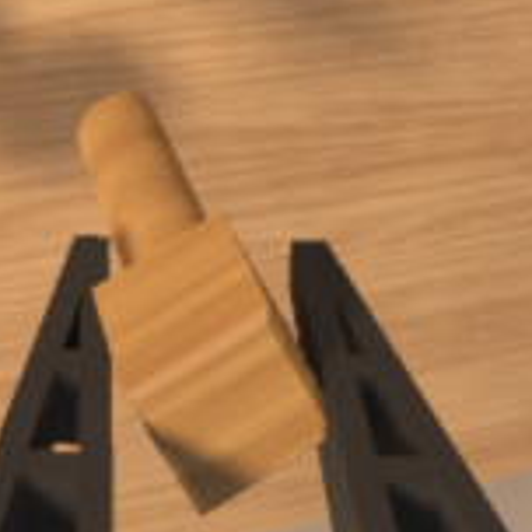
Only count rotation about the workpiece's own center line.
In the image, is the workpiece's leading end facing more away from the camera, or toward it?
Away
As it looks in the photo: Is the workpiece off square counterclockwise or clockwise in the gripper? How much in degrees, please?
30° counterclockwise
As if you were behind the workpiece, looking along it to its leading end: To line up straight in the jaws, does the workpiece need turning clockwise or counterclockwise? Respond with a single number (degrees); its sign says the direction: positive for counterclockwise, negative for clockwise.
-30
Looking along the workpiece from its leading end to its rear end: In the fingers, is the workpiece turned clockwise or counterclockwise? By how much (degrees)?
30° clockwise
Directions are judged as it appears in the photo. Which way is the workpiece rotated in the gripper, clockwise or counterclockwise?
Counterclockwise
